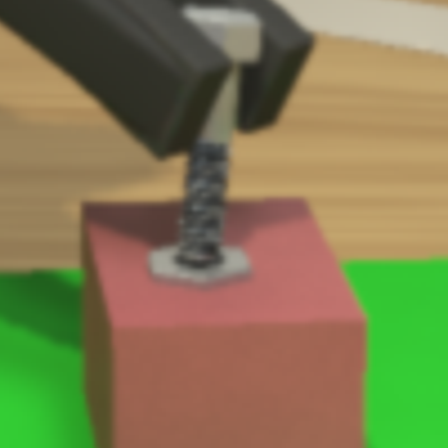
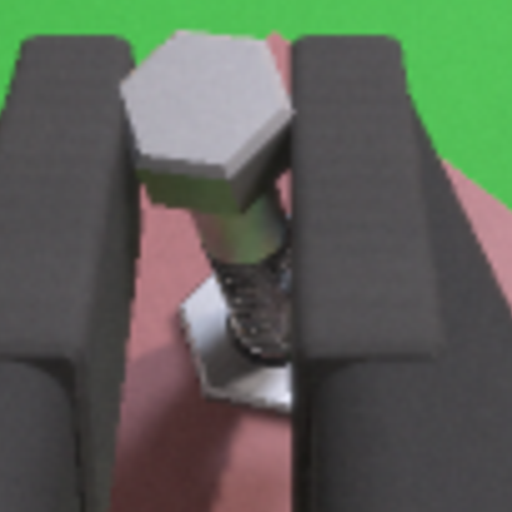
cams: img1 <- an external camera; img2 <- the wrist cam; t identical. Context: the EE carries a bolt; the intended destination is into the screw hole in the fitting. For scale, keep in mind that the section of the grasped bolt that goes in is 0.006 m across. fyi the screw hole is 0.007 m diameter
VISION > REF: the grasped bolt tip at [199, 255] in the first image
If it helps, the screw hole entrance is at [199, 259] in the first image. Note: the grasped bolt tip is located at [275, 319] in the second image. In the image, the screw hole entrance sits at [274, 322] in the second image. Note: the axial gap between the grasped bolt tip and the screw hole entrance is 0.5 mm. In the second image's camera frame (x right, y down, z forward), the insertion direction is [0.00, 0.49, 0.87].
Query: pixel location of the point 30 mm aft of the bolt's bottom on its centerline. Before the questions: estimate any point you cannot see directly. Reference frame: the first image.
[220, 19]

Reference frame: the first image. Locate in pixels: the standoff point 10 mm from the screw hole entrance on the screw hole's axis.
[199, 183]

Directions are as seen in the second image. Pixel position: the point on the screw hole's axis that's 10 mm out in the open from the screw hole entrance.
[275, 261]

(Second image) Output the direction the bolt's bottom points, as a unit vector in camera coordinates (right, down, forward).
[0.14, 0.48, 0.86]

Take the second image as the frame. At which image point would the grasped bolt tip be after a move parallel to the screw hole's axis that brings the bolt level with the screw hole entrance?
[274, 322]

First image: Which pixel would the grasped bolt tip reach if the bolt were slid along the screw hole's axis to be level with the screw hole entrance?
[199, 259]

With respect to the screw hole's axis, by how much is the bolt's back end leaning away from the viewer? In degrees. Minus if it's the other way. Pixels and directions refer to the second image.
0

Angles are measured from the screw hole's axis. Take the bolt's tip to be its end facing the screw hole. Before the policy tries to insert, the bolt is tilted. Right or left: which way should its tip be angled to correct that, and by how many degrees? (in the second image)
Left, 8 degrees
